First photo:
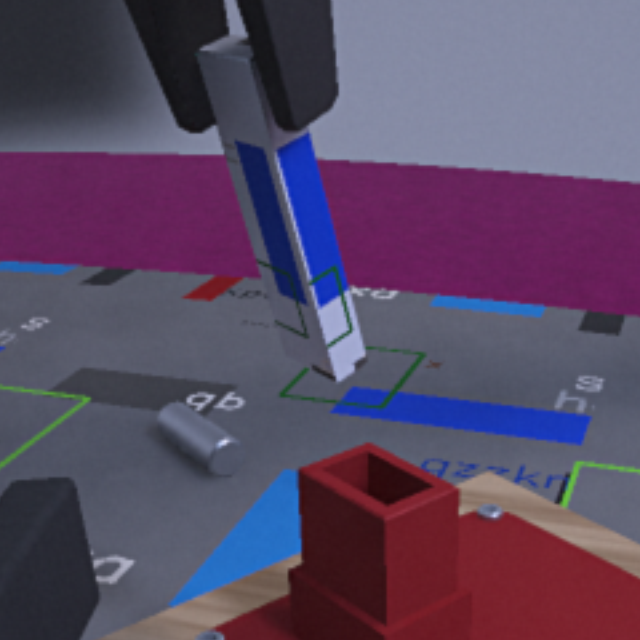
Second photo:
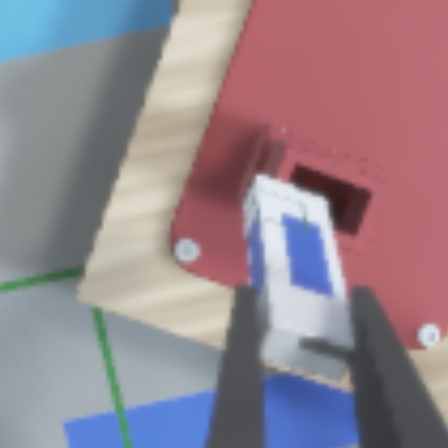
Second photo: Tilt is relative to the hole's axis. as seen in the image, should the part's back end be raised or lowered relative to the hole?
it should be raised.
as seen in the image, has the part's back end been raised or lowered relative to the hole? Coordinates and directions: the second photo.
it's been lowered.
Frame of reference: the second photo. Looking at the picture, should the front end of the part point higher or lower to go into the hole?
lower
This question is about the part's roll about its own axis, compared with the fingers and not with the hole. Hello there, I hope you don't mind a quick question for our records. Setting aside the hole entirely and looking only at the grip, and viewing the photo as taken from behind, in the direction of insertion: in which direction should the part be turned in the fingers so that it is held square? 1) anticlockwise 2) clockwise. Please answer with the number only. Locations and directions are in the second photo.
1
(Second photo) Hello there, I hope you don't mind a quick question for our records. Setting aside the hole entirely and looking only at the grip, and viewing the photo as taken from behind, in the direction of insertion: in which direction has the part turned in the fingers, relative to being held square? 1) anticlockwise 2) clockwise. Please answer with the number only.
2
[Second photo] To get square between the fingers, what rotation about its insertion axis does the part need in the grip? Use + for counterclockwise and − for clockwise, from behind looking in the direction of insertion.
19°
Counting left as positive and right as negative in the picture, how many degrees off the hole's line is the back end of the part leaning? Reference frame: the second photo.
3°
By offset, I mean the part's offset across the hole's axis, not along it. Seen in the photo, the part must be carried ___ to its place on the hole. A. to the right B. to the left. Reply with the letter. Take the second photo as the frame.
A
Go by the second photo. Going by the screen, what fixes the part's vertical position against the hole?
Bring it lower
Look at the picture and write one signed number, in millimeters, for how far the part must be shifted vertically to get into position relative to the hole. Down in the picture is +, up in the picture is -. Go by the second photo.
+2.4 mm
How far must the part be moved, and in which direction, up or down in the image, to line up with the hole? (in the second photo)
2.4 mm down
